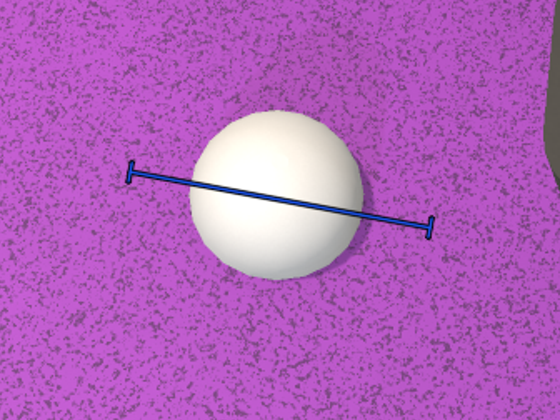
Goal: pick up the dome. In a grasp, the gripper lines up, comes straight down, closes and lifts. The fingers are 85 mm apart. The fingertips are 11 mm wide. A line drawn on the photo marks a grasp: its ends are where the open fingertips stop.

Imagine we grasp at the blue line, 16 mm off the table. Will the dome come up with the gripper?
No.
